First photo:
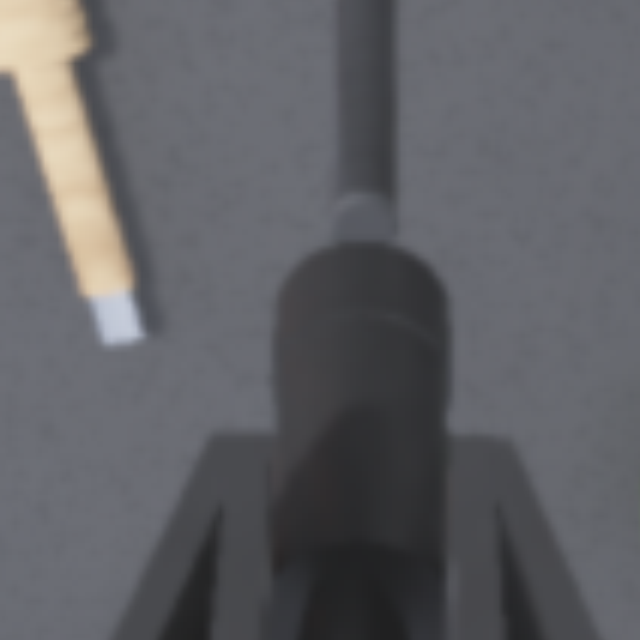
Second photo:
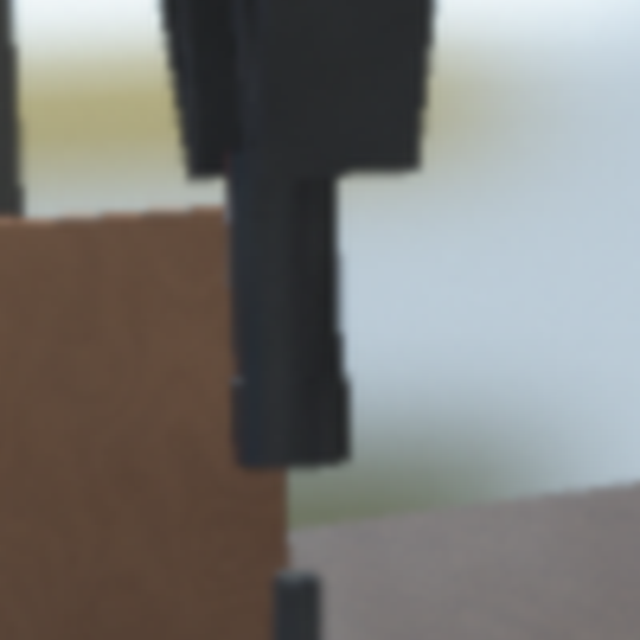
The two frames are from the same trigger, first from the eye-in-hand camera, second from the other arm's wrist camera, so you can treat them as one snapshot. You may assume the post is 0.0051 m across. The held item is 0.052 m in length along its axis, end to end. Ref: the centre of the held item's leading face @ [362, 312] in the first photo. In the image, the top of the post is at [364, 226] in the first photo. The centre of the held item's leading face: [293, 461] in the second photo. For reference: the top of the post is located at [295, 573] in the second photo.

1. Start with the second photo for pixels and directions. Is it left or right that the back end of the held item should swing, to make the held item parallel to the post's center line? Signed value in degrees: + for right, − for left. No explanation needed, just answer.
0
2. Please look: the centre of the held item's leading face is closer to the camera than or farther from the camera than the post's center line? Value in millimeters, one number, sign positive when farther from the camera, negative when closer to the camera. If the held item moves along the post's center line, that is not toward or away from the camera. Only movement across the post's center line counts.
0.1
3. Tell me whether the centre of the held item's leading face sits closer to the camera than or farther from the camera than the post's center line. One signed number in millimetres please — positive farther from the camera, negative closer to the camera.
0.1
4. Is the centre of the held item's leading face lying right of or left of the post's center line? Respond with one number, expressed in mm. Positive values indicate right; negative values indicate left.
0.2
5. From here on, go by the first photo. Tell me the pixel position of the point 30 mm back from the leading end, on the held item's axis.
[358, 607]
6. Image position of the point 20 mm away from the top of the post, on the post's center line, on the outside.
[361, 391]
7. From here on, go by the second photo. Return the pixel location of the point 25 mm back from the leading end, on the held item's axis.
[282, 205]
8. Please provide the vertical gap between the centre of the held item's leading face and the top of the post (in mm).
11.2 mm
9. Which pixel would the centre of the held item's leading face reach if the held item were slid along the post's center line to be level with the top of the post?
[297, 573]
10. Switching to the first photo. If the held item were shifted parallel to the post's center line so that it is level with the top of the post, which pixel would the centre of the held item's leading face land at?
[364, 224]
